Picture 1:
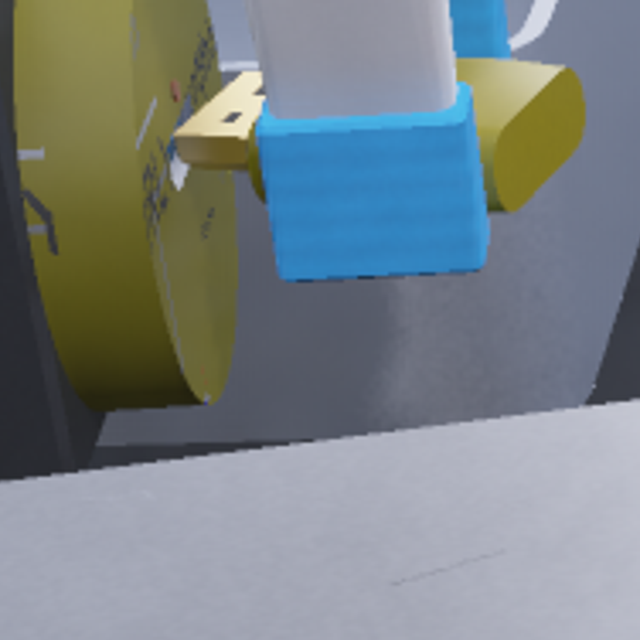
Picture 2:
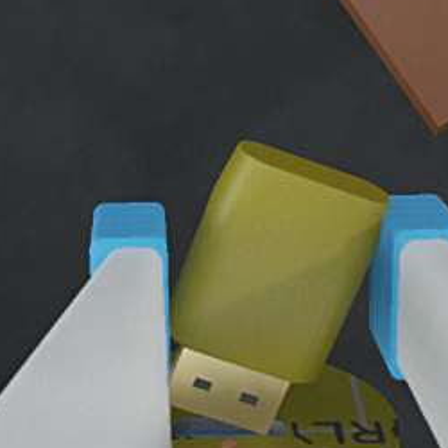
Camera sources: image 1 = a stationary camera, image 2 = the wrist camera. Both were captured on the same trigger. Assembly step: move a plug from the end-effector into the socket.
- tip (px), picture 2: (212, 411)
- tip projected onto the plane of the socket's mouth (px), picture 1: (183, 126)
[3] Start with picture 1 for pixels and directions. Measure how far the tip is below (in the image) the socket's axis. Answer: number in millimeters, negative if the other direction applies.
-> -1.7
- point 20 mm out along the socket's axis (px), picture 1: (397, 130)
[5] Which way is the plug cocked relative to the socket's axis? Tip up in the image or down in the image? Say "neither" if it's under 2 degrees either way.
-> up
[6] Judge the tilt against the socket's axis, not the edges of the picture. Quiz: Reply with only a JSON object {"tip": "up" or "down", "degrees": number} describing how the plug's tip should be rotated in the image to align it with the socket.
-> {"tip": "down", "degrees": 6}
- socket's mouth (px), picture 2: (228, 426)
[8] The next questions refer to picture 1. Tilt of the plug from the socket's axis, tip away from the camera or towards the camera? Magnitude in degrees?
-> away, 21 degrees
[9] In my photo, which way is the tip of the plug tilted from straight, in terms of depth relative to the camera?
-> Away from the camera
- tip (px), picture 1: (212, 124)
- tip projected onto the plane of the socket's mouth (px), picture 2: (212, 430)
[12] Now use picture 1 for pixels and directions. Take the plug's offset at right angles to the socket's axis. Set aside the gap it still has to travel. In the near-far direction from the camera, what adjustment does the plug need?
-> Move it nearer the camera.
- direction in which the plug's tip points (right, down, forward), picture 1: [-0.94, -0.10, 0.32]
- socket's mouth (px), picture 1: (182, 145)
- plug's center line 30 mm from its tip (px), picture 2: (302, 201)
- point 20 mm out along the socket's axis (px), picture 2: (226, 280)
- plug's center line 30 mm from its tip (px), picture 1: (501, 137)
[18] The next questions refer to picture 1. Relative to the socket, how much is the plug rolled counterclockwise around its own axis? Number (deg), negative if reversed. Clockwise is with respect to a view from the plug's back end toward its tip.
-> 3
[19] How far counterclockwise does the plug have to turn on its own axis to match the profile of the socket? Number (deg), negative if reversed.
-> -3
